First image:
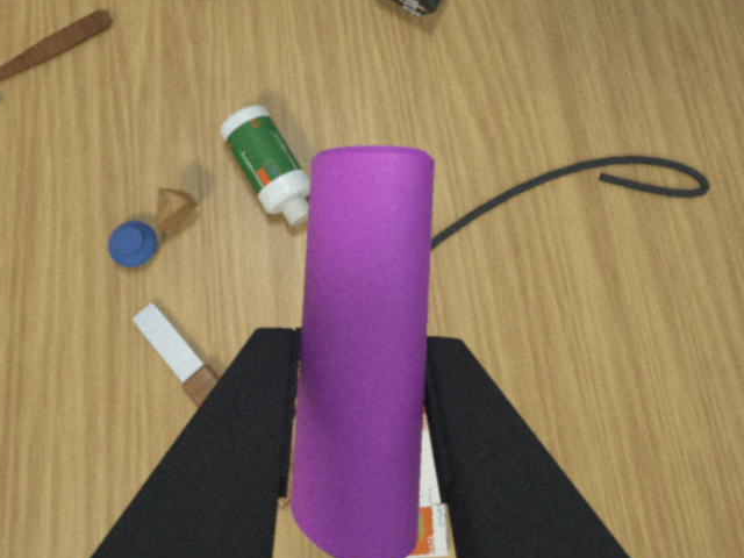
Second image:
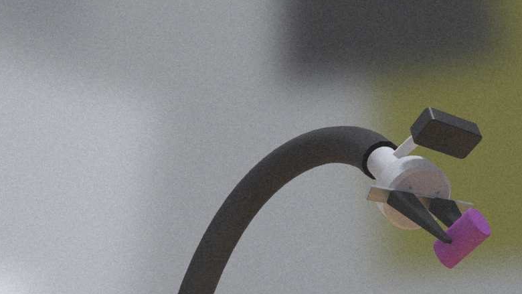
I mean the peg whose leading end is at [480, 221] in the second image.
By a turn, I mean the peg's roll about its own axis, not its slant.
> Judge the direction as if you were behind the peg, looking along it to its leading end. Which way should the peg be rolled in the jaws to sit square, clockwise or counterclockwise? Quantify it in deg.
Counterclockwise, 16°
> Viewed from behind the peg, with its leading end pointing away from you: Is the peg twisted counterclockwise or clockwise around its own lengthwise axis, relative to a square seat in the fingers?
Clockwise
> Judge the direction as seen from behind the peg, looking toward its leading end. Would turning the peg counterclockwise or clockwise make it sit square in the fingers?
Counterclockwise
